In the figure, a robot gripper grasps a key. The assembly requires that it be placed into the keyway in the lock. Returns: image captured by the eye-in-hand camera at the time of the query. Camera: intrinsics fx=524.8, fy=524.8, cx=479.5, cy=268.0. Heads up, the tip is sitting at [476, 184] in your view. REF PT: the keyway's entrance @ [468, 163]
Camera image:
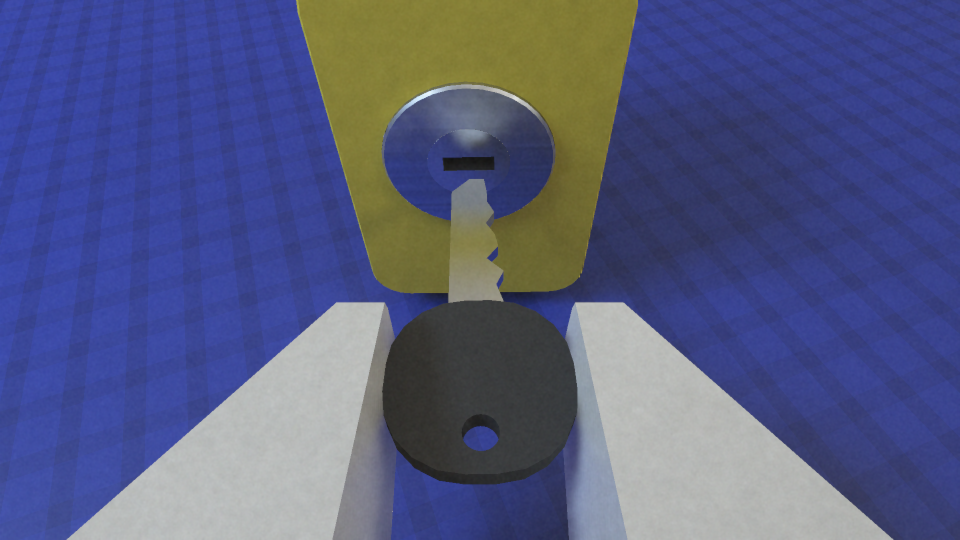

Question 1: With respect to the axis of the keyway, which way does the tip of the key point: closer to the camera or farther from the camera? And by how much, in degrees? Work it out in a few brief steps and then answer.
Tip at [476, 184]
30 mm back along its center line: [479, 345]
If it were straight, that would be at [475, 350]
The difference has a component of 4.1 px closer to the camera
At about 4.21 px/mm, that's 4.1 / 4.21 = 1.0 mm
Its rear end leans asin(1.0 / 30) = 2° that way, so its tip points farther from the camera
Answer: farther, 2 deg
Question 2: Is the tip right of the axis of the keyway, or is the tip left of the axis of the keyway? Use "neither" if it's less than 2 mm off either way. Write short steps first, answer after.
Tip at [476, 184], keyway at [468, 163]
Gap along the axis ≈ 5.1 mm
Pushed straight in, it lands at [476, 163]
Its miss has a component of 8.0 px right
Scale that way ≈ 6.08 px/mm
Offset = 8.0 / 6.08 = 1.3 mm
Answer: neither
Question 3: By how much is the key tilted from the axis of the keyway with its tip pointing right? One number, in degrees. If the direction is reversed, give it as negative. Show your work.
Tip at [476, 184]
30 mm back along its center line: [479, 345]
If it were straight, that would be at [475, 350]
The difference has a component of 3.6 px right
At about 8.22 px/mm, that's 3.6 / 8.22 = 0.4 mm
Its rear end leans asin(0.4 / 30) = 1° that way, so its tip points left
Answer: -1
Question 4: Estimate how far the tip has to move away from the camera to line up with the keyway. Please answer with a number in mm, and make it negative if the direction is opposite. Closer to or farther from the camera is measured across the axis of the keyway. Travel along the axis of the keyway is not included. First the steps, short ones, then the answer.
Tip at [476, 184], keyway at [468, 163]
Gap along the axis ≈ 5.1 mm
Pushed straight in, it lands at [476, 163]
Its miss has a component of 0.6 px closer to the camera
Scale that way ≈ 4.77 px/mm
Offset = 0.6 / 4.77 = 0.1 mm
Answer: 0.1
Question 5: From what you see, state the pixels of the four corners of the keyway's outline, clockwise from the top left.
[442, 157], [494, 156], [494, 169], [443, 170]
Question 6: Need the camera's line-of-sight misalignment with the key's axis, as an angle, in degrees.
40 deg
